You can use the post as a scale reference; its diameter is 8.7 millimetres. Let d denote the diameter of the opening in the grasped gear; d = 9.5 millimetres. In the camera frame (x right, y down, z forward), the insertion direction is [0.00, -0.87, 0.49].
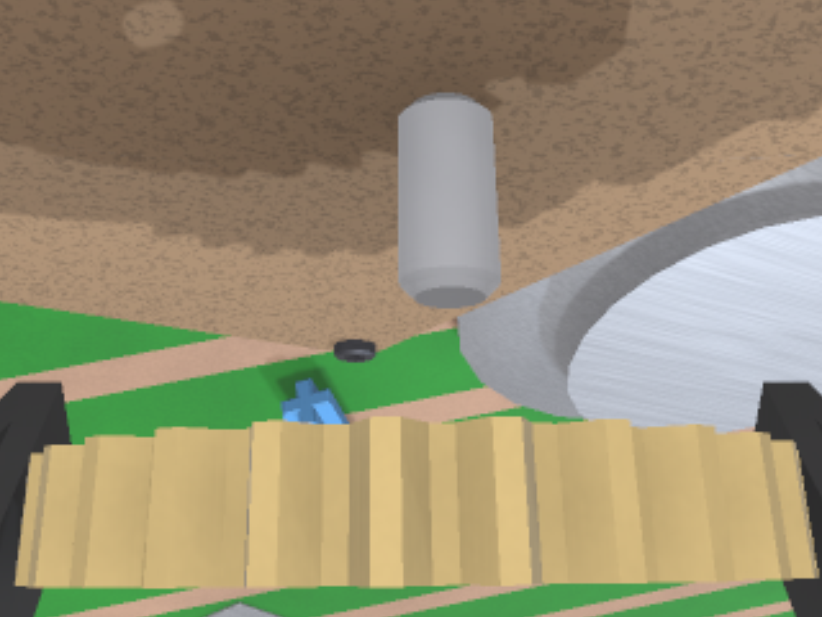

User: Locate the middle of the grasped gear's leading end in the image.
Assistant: [412, 462]
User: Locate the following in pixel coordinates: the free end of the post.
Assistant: [450, 297]
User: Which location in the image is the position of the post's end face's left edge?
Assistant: [414, 298]
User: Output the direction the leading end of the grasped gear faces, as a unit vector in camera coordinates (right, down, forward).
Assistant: [-0.01, -0.90, 0.43]
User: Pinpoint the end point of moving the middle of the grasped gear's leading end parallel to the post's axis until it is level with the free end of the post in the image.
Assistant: [410, 293]
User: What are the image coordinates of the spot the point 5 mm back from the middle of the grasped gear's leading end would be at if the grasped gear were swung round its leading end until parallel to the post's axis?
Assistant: [412, 533]
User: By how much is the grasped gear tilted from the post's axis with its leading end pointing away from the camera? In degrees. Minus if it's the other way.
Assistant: -4
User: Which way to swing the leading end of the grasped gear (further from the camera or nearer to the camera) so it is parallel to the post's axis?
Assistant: Further
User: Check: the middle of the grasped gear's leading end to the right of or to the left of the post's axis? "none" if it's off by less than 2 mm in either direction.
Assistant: Left
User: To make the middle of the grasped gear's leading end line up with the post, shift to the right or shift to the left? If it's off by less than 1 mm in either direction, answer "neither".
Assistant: Right
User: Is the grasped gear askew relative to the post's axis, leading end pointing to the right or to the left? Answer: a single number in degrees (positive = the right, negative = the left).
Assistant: 0
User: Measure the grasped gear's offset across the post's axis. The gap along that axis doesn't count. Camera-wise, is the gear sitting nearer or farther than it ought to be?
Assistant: nearer
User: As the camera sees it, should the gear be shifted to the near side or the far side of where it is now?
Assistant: the far side
